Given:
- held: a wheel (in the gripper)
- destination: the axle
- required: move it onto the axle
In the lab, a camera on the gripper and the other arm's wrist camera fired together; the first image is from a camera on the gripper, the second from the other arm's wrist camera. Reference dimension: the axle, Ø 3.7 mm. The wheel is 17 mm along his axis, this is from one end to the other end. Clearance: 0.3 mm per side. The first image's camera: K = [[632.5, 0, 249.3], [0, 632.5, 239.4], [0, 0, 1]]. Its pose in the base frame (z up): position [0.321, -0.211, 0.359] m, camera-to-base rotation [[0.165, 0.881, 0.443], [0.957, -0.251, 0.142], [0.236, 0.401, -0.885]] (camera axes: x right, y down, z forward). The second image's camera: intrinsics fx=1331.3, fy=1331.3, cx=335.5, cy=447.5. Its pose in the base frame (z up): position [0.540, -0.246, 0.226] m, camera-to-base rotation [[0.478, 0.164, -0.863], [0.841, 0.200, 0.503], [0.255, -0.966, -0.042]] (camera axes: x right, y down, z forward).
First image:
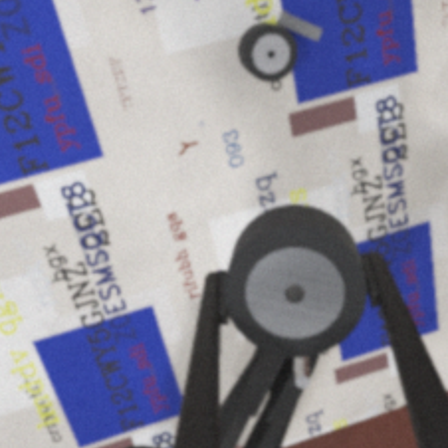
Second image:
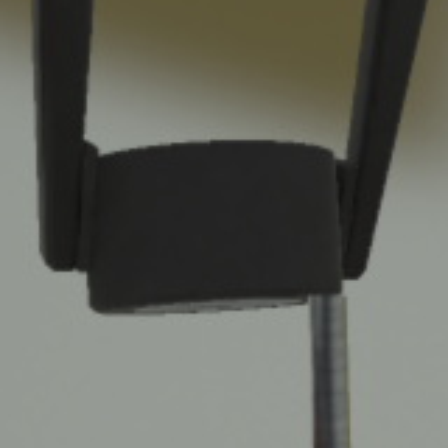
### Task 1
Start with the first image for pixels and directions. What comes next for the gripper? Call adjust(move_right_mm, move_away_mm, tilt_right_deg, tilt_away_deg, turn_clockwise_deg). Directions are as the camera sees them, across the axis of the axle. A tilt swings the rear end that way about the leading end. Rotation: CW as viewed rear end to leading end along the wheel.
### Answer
adjust(-0.3, 32.3, 2, 1, 0)
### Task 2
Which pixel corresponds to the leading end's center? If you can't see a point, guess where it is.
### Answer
[295, 264]
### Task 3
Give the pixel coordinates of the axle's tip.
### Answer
[302, 382]
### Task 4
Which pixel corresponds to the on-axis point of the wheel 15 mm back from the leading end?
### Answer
[294, 290]
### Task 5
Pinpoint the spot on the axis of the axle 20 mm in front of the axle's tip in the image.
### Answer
[306, 431]
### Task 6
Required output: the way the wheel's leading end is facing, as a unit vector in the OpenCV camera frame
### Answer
[0.07, -0.33, 0.94]
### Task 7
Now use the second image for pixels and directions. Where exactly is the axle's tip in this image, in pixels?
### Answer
[327, 295]
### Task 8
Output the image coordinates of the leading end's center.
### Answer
[217, 306]
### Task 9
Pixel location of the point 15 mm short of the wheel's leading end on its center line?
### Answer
[208, 178]
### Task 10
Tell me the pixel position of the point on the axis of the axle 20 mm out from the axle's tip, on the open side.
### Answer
[321, 85]
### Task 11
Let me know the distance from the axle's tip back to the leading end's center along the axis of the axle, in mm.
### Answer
0.7 mm
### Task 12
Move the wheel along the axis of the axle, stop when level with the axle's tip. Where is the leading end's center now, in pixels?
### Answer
[217, 311]
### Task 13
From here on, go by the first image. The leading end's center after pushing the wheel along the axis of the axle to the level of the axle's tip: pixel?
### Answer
[295, 263]
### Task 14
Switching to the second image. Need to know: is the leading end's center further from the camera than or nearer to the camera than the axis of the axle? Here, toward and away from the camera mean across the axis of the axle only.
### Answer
further
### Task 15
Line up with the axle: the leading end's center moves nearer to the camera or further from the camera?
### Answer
nearer
